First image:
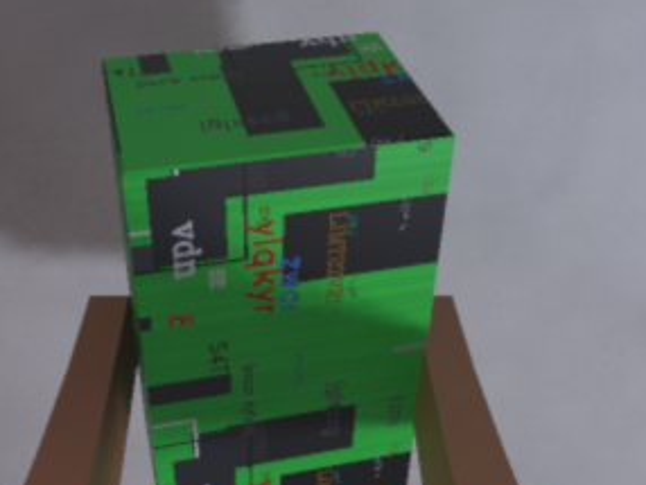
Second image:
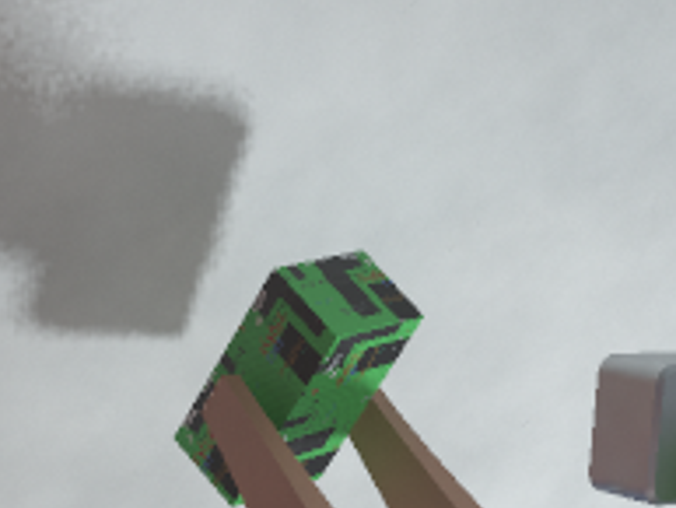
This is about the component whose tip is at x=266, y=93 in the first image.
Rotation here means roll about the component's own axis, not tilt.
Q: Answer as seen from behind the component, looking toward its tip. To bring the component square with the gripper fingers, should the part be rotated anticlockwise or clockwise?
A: Anticlockwise

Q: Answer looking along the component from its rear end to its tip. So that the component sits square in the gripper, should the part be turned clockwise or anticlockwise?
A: Anticlockwise
